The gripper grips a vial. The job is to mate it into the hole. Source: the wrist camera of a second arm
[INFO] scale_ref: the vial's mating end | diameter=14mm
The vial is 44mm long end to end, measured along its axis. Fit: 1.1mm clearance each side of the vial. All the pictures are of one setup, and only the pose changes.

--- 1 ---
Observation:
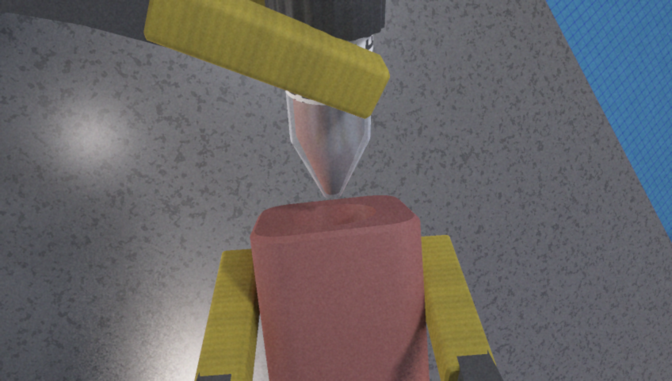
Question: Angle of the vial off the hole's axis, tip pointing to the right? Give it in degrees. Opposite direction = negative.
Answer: -3
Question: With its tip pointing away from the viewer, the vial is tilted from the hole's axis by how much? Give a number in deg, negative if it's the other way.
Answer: 25
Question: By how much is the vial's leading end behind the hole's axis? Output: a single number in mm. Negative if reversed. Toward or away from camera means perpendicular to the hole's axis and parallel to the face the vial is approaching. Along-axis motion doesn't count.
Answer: 1.8
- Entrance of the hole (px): [333, 214]
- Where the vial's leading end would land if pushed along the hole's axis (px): [334, 211]
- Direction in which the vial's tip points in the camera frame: [0.01, 0.81, 0.58]
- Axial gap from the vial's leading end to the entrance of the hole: 3.6 mm

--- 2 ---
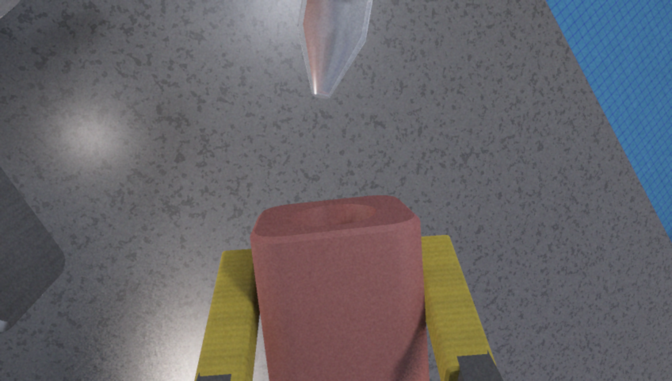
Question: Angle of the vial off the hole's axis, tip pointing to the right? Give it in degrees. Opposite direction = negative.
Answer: -15
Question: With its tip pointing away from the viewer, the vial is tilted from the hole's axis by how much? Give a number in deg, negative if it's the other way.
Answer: -10
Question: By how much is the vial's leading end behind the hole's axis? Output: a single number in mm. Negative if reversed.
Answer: 9.2
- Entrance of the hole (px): [333, 214]
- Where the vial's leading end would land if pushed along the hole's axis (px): [331, 203]
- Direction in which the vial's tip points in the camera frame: [-0.17, 0.99, 0.00]
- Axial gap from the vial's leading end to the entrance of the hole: 22.1 mm
